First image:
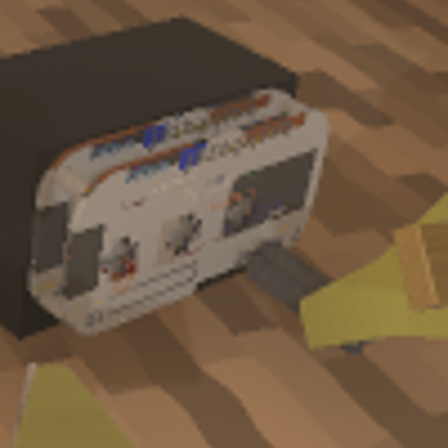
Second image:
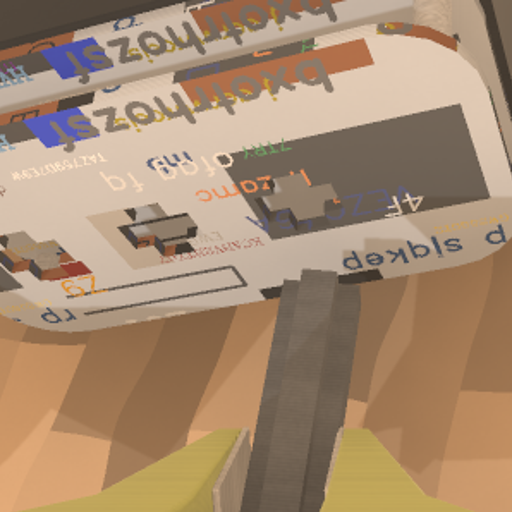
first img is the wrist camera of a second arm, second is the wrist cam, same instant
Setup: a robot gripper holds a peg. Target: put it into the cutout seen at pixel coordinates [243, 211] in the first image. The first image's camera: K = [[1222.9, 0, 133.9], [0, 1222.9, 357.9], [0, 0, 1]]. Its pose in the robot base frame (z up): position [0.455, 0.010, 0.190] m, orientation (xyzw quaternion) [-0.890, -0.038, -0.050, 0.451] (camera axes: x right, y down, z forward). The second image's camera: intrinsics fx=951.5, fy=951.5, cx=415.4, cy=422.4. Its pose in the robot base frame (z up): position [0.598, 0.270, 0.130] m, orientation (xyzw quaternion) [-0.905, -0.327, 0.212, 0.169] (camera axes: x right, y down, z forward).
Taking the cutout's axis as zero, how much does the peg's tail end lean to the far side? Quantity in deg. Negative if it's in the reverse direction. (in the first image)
-5
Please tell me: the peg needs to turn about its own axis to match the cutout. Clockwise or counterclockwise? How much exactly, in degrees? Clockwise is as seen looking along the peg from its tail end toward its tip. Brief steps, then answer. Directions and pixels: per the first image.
Across its tip, its midline runs from (252, 277) to (268, 240)
Matched to the cutout, that would run from (257, 276) to (264, 240)
So it's rolled about 16° clockwise
So: Counterclockwise, 16 degrees
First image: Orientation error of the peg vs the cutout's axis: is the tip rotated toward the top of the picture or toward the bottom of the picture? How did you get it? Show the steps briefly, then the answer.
Tip at (260, 258)
10 mm back along its center line: (285, 276)
If it were straight, that would be at (287, 275)
The difference has a component of 2.0 px toward the bottom of the picture
At about 3.71 px/mm, that's 2.0 / 3.71 = 0.5 mm
Its tail end leans asin(0.5 / 10) = 3° that way, so its tip points toward the top of the picture
So: Up
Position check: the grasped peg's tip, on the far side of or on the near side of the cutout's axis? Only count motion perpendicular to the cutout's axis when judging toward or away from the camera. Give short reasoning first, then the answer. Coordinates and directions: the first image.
The first image: tip at (260, 258), cutout at (243, 211)
The second image: tip at (323, 292), cutout at (299, 203)
Let g be the gap along the axis, d the offset away from the first image's camera, and s the offset downward in the first image
s ≈ 8.4 mm
In the first image it looks 10.9 mm out along the axis: 0.84 g + 0.54 d - 0.01 s = 10.9
In the second image it looks 4.6 mm across the axis (right is positive): 0.98 d - 0.18 s = 4.6
Solving: g = 9.1 mm, d = 6.2 mm
So: Far side
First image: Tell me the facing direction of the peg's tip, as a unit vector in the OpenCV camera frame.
[-0.59, -0.53, 0.61]
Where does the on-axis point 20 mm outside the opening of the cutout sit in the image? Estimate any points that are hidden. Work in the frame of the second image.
(291, 314)
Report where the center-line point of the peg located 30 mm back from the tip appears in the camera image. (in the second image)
(293, 469)
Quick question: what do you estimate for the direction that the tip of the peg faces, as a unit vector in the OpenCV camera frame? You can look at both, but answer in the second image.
[0.09, -0.89, 0.44]
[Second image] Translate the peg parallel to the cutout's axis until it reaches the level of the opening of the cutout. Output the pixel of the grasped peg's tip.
(325, 245)
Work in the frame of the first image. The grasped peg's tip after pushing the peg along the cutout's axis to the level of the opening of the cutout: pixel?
(237, 244)
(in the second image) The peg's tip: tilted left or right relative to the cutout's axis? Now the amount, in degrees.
Right, 5 degrees
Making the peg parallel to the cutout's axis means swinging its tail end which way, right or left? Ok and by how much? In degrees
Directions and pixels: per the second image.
Right, 5 degrees
